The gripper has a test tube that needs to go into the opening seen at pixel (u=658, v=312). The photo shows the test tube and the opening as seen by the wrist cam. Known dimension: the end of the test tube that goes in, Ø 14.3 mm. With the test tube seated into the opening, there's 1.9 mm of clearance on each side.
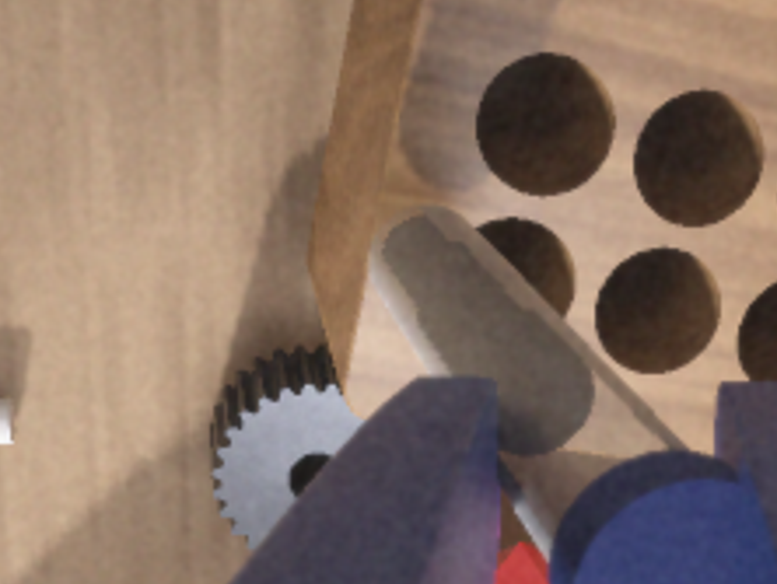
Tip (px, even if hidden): (425, 259)
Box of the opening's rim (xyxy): [594, 247, 721, 374]
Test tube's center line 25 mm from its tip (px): (469, 315)
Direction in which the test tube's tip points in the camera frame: [-0.32, -0.38, 0.87]
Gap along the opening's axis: 6.5 mm
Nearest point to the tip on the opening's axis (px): (672, 326)
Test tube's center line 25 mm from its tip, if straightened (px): (457, 320)
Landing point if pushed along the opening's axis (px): (417, 245)

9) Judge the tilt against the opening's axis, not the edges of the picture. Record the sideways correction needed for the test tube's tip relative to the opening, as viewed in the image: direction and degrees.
Right, 3°

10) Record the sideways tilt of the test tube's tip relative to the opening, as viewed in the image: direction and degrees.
Left, 3°

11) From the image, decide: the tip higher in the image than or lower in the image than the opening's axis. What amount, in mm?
11.7 mm higher

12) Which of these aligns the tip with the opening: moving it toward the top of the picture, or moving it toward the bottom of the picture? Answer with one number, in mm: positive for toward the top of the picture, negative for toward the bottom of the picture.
-11.7

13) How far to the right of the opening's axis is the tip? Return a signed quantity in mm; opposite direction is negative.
-32.3

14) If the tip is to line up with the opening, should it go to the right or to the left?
Right

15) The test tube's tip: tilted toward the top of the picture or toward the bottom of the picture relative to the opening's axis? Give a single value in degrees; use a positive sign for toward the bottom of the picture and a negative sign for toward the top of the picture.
1
